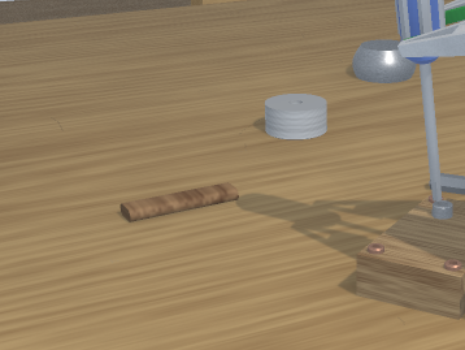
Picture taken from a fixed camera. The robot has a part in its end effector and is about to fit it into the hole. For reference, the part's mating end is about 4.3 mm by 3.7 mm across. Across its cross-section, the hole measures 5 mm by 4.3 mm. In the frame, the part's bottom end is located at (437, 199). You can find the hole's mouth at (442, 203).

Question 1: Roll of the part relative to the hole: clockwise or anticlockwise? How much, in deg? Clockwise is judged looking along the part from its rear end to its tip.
Unclear from this view: probably between 35° clockwise and 23° anticlockwise. A closer look or another angle would help.

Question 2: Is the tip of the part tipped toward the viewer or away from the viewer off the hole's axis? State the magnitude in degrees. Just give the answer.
14° away

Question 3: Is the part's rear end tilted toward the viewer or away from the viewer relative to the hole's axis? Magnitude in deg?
14° toward

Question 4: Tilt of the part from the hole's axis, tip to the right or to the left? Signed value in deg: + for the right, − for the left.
+6

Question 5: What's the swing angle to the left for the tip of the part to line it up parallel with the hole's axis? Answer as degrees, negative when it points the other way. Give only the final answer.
+6

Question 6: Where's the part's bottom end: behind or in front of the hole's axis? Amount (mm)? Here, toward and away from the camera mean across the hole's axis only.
1.2 mm behind
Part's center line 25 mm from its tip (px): (432, 147)
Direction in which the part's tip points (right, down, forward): [0.12, 0.77, 0.63]
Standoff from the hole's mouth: 1.5 mm
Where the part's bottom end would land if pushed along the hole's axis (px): (437, 202)
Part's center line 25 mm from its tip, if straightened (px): (439, 141)
